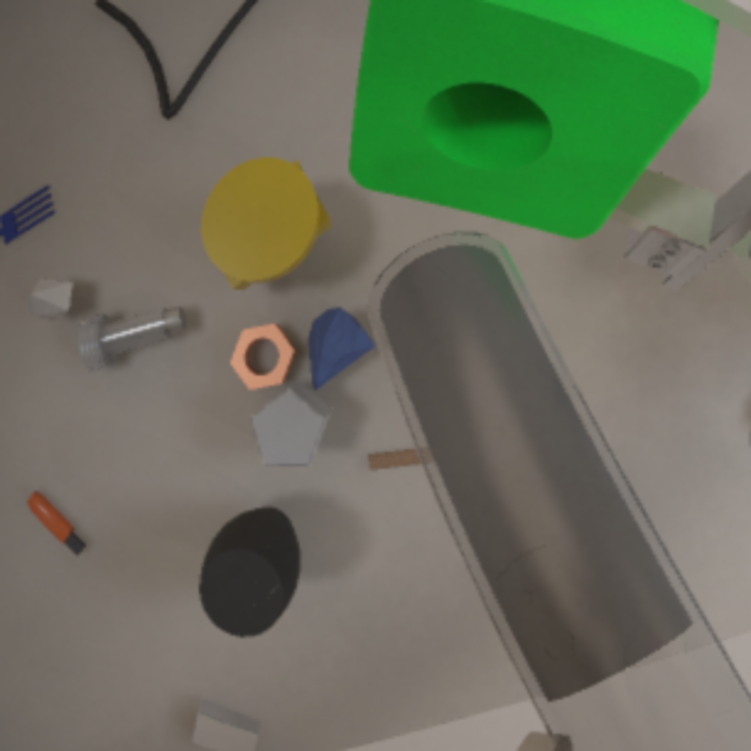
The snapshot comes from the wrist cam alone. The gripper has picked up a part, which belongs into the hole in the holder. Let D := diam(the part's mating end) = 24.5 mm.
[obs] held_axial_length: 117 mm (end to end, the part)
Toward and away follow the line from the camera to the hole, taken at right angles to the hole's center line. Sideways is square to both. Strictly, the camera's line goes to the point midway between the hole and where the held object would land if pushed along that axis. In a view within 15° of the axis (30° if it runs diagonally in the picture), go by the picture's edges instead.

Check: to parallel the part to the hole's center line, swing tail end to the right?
No
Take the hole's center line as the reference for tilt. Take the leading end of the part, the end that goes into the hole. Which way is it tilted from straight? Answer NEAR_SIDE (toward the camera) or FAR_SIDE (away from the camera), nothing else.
FAR_SIDE
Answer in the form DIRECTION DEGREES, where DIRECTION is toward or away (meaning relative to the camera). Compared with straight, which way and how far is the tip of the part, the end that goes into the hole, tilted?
away 20
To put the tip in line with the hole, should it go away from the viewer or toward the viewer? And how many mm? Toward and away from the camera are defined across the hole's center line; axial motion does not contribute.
Away, 5 mm
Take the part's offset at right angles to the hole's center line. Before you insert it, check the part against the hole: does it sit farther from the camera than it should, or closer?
Closer
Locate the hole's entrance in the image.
(486, 129)
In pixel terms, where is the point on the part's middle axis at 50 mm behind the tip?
(567, 563)
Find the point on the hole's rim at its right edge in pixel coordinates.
(549, 145)
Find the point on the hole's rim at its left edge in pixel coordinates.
(422, 114)
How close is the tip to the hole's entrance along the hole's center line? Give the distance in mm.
38 mm
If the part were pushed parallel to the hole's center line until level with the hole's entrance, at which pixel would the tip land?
(491, 112)
